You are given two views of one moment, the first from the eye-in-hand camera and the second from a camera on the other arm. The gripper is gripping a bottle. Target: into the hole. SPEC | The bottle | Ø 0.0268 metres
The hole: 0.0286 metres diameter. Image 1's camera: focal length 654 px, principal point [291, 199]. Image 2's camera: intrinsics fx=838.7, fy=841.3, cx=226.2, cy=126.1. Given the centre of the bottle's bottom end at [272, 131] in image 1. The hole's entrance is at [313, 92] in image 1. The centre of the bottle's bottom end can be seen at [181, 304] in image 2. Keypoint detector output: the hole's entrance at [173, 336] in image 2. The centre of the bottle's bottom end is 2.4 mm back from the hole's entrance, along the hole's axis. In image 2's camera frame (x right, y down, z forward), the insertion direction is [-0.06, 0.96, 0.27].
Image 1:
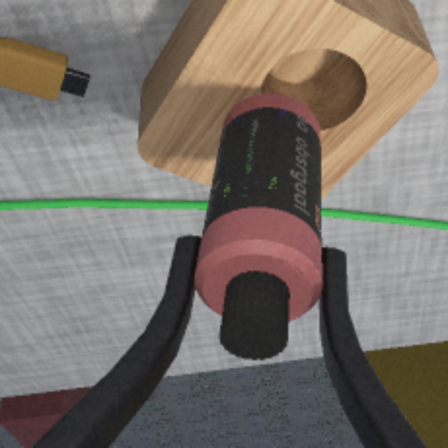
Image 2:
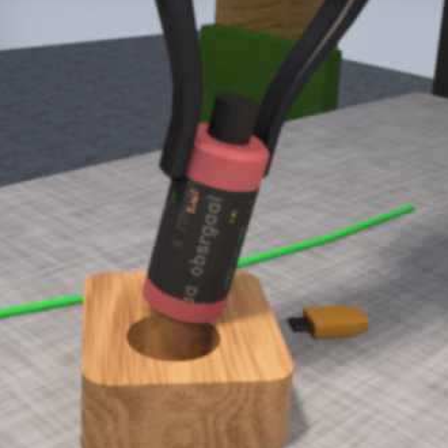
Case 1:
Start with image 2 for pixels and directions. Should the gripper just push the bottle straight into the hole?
Not yet. Swing the bottle's back end 11 degrees to the left, pivoting on its leading end. Move the bottle 2.0 mm to the left and 15.6 mm toward the viewer. Then guide it straight in.
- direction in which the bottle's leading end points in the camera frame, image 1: [0.03, -0.65, 0.76]
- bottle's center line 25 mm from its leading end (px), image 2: [201, 235]
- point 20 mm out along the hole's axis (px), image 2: [176, 275]
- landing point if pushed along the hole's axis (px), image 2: [181, 311]
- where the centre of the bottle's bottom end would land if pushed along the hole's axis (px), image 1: [271, 125]
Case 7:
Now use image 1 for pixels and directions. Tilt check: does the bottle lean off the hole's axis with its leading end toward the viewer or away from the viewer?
away
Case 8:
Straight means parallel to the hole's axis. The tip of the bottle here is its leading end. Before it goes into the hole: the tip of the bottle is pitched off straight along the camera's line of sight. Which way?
Away from the lens
